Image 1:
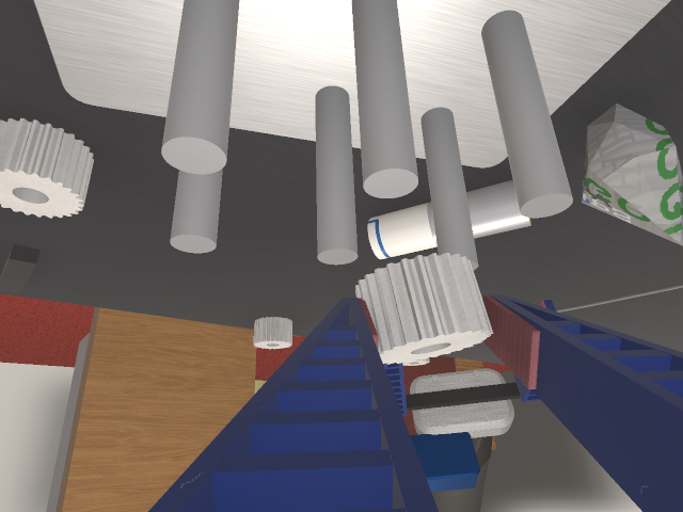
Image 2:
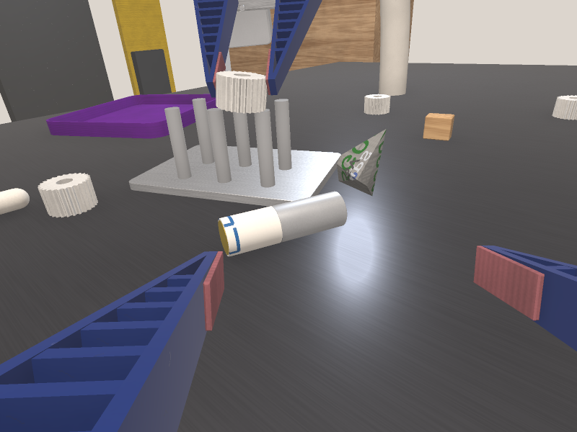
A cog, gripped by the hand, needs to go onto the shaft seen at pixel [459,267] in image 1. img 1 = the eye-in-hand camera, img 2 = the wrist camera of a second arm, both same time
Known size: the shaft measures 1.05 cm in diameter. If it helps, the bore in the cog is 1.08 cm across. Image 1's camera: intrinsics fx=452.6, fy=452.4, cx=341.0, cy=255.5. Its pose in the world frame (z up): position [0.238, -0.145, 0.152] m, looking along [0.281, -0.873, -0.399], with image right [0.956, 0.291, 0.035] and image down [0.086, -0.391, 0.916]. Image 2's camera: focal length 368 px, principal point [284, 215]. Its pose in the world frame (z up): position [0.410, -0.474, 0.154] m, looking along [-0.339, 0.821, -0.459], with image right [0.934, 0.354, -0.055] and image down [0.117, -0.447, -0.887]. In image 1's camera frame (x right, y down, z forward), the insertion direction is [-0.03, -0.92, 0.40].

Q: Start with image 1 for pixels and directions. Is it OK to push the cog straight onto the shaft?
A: No. Swing the cog's tail end 8° left and 2° to the near side, pivoting on its leading end. Shift the cog 1.3 cm right and 0.3 cm to the far side. Then push it straight on.
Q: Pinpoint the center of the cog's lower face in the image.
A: [412, 277]
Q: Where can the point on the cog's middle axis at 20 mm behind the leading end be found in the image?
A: [430, 348]
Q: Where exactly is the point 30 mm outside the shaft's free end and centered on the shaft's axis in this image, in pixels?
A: [475, 376]
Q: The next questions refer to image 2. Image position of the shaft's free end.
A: [261, 110]
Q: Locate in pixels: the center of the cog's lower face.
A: [241, 107]
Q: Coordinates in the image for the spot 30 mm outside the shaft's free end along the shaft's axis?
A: [257, 61]
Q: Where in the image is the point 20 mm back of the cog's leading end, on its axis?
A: [242, 75]
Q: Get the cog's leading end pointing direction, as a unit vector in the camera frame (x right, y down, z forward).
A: [-0.09, 0.88, 0.47]
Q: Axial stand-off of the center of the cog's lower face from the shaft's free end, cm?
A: 0.3 cm
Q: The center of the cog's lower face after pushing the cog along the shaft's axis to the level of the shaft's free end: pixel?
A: [241, 111]
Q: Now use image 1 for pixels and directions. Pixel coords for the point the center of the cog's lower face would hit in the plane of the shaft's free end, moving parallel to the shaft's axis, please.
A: [411, 269]
